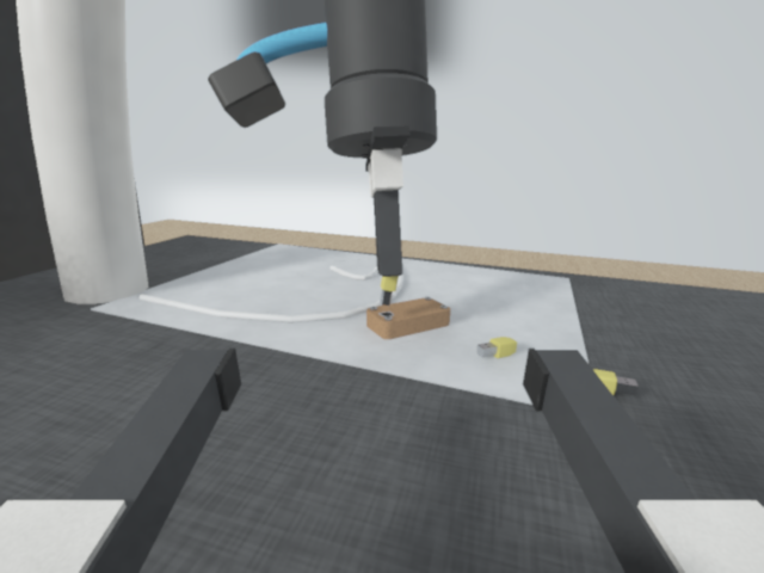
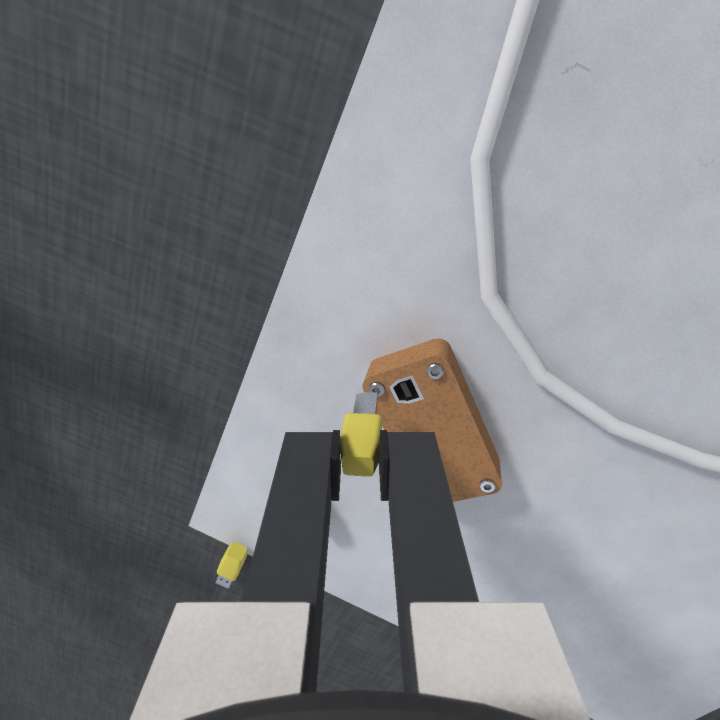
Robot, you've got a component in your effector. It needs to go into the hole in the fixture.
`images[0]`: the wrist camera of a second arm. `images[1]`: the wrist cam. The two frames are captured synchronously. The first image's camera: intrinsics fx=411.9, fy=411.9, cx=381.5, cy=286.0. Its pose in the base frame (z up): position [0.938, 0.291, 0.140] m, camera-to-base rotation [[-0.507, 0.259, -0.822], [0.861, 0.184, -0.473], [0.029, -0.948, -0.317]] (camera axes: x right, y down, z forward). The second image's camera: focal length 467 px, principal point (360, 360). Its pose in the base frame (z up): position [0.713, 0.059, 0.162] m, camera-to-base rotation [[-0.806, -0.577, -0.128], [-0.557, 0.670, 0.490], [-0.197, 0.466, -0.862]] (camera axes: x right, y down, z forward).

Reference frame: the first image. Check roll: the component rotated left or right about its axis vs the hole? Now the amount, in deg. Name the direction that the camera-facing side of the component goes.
left, 25.8°
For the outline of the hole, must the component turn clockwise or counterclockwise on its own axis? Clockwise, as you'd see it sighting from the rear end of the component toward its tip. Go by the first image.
counterclockwise
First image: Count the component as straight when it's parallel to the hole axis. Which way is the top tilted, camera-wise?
Away from the camera.
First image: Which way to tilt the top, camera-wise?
Toward the camera.
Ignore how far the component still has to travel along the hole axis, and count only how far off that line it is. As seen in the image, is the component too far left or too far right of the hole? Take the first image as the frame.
Too far left
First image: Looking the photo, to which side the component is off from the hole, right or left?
Left
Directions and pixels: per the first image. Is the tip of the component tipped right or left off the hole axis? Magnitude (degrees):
left, 8.7°
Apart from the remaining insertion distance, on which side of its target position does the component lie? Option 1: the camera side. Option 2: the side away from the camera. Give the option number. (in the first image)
1
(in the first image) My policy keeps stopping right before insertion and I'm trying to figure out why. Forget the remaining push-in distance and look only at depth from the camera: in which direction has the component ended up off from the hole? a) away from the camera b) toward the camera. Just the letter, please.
b
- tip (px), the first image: (384, 304)
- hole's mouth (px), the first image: (386, 314)
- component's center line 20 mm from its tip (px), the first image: (389, 278)
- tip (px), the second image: (367, 400)
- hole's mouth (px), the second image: (405, 391)
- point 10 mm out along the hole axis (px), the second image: (402, 405)
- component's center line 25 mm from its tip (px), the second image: (359, 455)
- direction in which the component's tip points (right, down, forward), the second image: [0.11, -0.61, 0.79]
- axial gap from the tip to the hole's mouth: 13.3 mm
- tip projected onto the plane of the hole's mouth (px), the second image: (373, 381)
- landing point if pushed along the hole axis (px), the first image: (384, 320)
